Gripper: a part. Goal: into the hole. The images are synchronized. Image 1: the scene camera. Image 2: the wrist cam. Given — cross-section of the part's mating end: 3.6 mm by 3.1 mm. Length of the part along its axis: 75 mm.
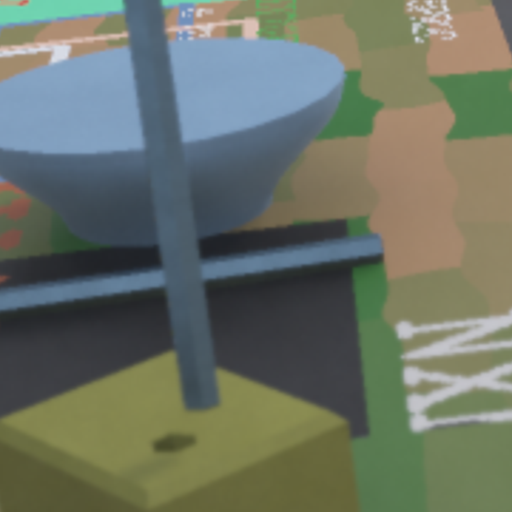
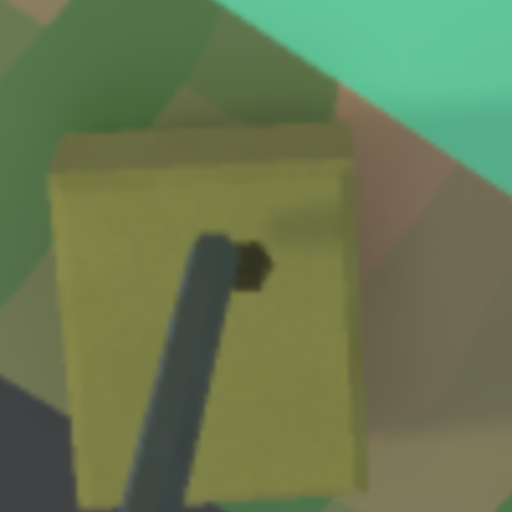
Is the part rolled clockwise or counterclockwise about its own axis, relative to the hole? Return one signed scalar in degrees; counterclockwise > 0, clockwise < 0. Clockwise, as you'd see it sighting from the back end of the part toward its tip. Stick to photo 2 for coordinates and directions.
0

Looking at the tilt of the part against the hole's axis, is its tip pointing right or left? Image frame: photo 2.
right

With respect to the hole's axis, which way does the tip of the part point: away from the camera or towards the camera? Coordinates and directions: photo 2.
towards

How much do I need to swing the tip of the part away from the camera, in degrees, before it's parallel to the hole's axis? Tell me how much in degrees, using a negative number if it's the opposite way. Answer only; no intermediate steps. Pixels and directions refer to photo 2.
+6

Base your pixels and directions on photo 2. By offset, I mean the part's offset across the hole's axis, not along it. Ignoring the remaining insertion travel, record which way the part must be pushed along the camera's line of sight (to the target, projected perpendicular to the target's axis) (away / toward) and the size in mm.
Away, 2.1 mm

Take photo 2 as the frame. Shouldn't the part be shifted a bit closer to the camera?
No

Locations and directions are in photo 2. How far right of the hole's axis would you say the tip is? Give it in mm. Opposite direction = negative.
-2.3

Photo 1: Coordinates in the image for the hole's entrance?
(173, 442)

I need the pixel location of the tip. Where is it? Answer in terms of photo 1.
(202, 406)

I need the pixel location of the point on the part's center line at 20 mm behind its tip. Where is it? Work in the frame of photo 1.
(168, 180)

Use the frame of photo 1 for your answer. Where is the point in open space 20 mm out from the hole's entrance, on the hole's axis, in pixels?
(137, 227)

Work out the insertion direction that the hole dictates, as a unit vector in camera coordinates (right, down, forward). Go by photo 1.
[0.09, 0.91, 0.41]

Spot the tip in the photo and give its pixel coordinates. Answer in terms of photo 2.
(214, 251)

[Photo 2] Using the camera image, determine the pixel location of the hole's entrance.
(245, 266)

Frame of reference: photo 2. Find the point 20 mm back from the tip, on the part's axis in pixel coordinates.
(182, 383)

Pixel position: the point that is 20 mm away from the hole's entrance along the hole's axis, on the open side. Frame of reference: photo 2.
(239, 369)

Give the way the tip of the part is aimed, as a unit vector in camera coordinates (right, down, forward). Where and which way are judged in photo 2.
[0.02, -0.41, 0.91]

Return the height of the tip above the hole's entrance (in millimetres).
3.4

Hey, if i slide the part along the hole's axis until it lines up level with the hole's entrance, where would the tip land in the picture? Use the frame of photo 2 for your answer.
(216, 236)

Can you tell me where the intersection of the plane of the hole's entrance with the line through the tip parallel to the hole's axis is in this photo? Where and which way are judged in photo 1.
(207, 441)

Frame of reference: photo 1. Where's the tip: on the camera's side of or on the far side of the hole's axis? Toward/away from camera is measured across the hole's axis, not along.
camera's side
